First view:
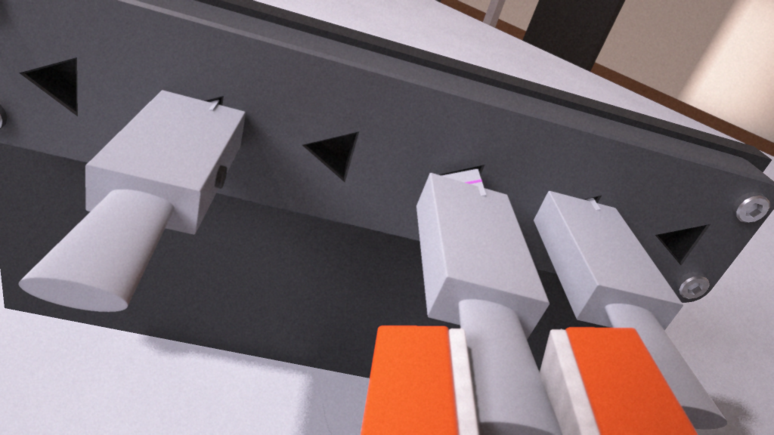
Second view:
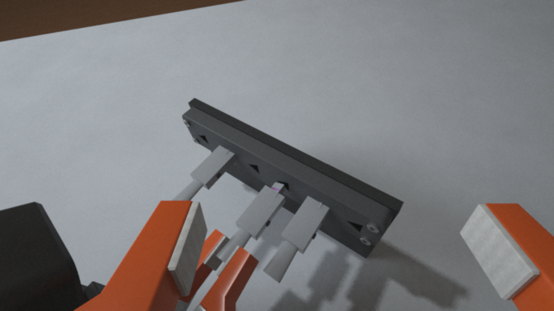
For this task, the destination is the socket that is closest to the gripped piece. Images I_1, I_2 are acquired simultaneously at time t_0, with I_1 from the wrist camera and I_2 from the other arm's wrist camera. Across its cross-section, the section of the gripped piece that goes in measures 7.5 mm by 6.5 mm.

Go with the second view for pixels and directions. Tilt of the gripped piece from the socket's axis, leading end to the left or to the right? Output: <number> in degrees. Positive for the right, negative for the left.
0

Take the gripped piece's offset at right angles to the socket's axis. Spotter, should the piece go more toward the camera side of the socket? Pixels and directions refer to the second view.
No

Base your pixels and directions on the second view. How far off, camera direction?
0.8 mm too close to the camera.

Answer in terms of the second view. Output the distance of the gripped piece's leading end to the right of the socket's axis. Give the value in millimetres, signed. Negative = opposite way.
-1.4

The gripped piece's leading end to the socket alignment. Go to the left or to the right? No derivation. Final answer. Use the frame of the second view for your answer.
right
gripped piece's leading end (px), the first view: [457, 183]
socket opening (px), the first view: [459, 185]
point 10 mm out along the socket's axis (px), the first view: [466, 214]
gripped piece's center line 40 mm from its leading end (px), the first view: [499, 355]
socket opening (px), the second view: [284, 185]
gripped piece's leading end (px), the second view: [281, 185]
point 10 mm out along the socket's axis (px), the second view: [274, 198]
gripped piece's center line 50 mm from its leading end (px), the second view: [223, 260]
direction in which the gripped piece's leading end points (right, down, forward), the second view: [0.57, -0.68, 0.46]
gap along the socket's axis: 2.0 mm
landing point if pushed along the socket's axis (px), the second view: [283, 183]
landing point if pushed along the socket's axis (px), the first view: [456, 178]
